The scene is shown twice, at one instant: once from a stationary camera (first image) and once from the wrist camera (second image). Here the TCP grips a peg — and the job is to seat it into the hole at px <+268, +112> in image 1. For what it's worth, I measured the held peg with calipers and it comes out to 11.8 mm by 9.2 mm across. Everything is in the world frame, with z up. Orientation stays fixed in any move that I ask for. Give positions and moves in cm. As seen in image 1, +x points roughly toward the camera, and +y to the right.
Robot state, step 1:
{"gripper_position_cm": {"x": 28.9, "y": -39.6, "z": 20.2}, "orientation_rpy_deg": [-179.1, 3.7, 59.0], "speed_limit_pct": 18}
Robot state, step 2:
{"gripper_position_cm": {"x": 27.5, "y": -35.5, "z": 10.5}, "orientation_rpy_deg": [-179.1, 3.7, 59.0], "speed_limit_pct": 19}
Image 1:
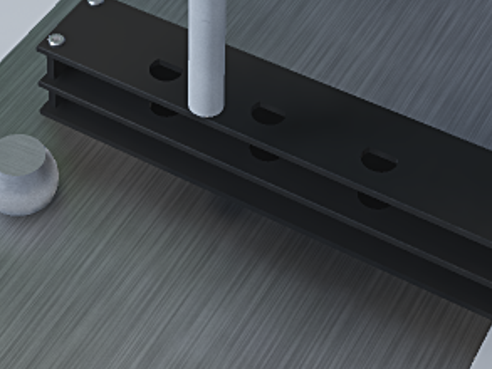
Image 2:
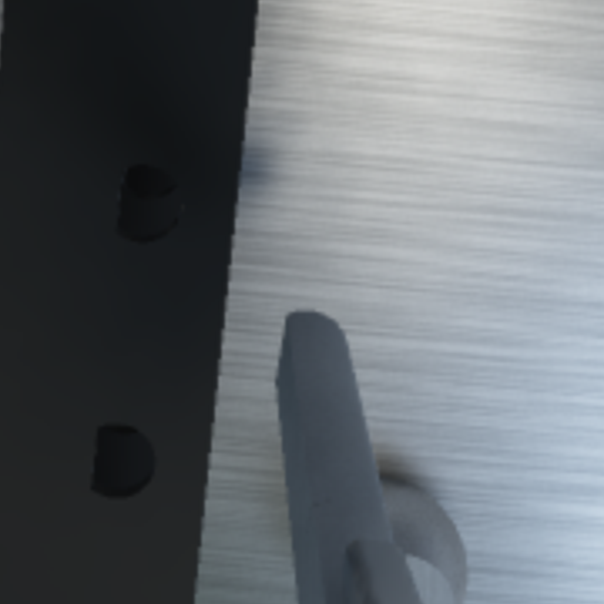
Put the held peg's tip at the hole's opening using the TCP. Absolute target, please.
{"x": 25.9, "y": -33.4, "z": 8.8}
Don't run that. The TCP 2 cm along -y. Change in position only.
{"x": 0.0, "y": -2.0, "z": 0.0}
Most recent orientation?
[-179.1, 3.7, 59.0]
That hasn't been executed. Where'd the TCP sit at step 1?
{"x": 28.9, "y": -39.6, "z": 20.2}
